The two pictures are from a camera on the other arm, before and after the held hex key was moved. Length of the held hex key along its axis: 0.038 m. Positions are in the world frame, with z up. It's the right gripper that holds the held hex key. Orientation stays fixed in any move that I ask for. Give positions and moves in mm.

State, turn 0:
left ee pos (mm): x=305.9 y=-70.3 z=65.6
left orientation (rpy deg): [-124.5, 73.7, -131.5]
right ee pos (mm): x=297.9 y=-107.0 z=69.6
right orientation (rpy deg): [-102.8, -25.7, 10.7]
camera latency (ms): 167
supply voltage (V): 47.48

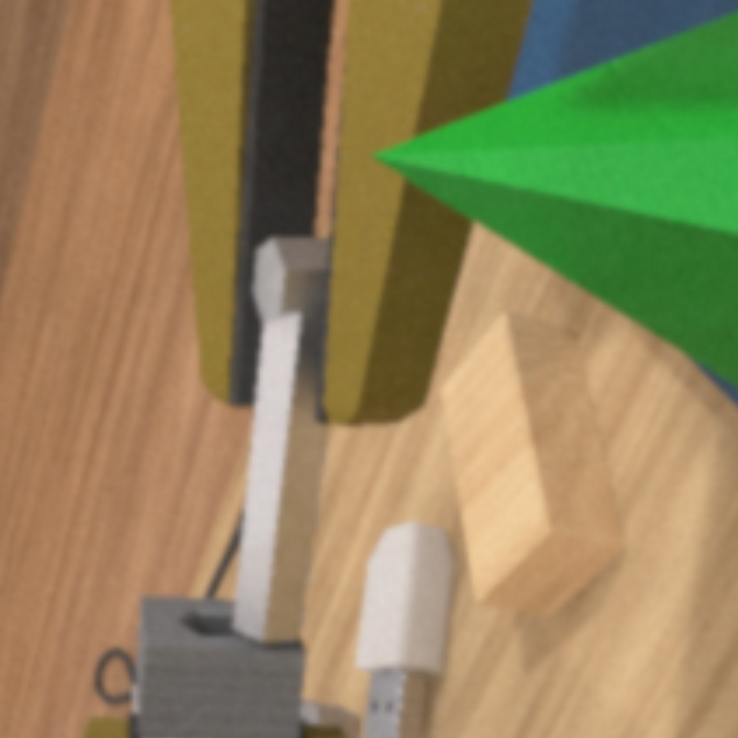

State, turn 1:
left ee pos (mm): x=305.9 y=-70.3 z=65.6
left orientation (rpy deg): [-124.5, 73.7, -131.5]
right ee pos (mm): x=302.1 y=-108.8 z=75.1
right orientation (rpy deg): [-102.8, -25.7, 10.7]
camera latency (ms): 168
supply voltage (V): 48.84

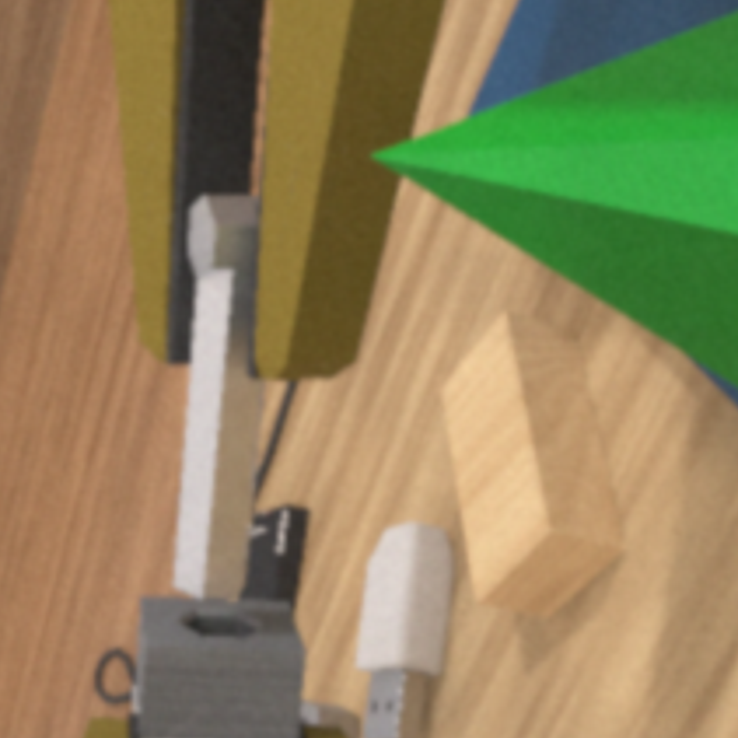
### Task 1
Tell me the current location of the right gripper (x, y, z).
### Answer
x=302.1 y=-108.8 z=75.1
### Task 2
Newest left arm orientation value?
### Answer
[-124.5, 73.7, -131.5]
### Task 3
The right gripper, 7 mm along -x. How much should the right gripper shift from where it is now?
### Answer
x=-7.0 y=0.0 z=0.0
